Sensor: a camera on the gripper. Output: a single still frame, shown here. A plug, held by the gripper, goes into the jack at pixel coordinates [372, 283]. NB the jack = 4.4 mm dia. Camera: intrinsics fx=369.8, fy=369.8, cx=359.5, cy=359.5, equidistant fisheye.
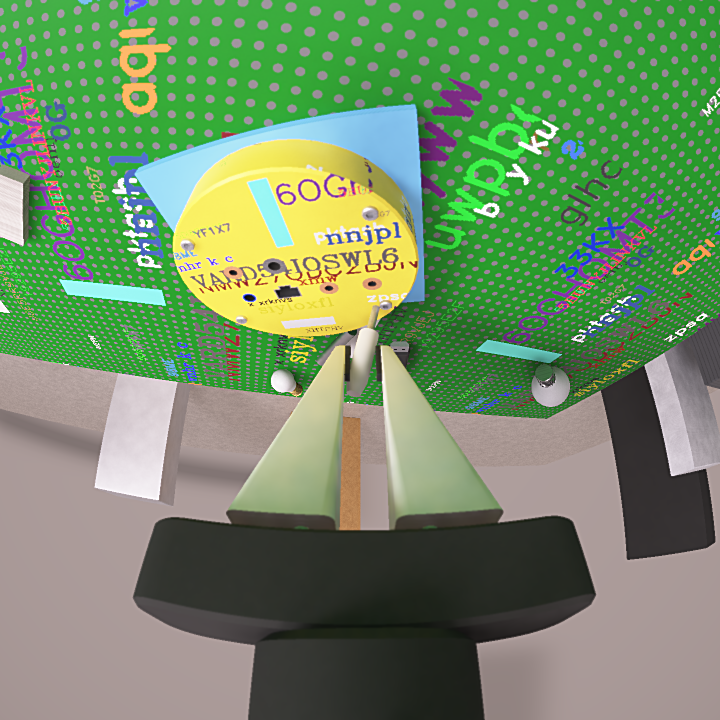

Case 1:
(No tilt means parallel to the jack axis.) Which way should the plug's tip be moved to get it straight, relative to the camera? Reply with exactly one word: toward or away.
toward

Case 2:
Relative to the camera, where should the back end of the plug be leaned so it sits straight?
Away from the camera

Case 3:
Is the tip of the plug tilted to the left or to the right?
The tip is tilted to the right.

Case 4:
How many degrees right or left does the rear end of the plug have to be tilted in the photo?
13° right.

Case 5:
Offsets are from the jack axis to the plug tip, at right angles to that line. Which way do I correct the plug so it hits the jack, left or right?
left

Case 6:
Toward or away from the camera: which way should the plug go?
Toward the camera

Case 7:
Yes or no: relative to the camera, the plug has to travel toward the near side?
Yes
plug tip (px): [376, 306]
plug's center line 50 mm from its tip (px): [354, 390]
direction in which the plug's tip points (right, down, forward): [0.22, -0.84, 0.49]

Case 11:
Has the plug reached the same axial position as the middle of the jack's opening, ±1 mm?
yes
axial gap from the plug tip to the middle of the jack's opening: 0.5 mm
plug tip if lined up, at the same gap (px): [372, 284]
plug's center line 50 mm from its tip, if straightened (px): [378, 394]
